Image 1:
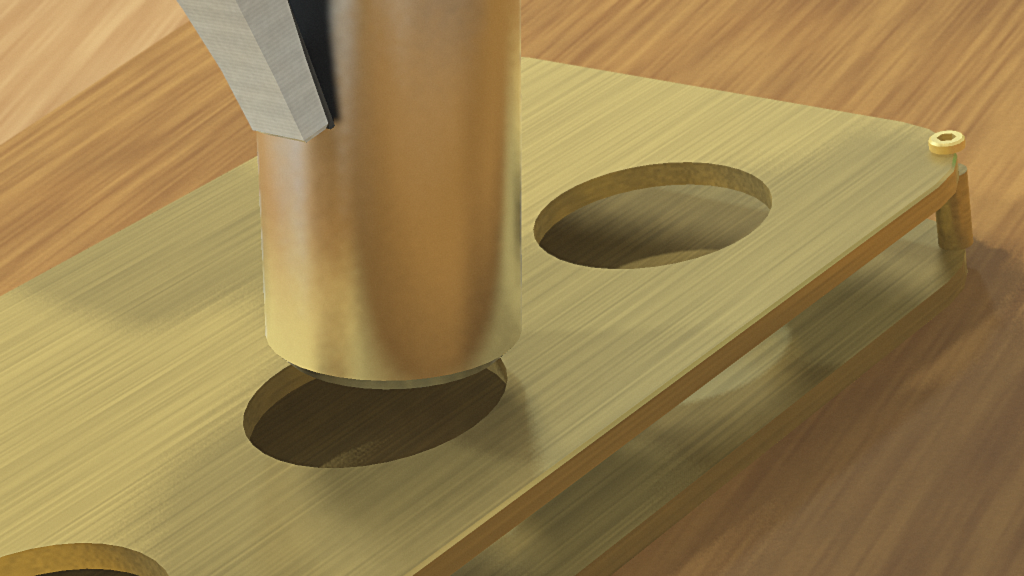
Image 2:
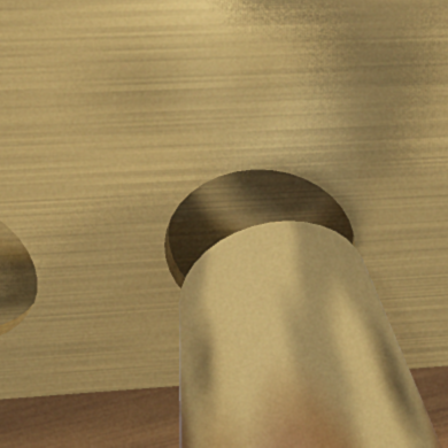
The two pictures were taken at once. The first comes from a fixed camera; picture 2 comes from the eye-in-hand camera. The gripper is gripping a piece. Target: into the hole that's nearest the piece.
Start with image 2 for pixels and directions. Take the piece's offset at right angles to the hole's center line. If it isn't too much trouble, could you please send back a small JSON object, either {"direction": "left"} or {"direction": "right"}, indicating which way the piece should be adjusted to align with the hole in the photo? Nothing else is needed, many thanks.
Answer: {"direction": "left"}
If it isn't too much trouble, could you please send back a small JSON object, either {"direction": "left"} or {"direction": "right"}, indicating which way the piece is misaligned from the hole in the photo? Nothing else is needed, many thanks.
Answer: {"direction": "right"}
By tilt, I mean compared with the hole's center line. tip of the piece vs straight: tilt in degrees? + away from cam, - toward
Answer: -2°
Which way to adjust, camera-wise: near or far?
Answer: Near.
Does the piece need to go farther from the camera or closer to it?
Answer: Closer to the camera, by 3 mm.
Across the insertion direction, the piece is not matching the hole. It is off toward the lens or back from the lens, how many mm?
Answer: Back from the lens, 3 mm.
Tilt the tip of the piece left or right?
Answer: Right
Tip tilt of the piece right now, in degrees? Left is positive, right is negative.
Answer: +10°
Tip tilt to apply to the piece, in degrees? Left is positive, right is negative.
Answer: -10°
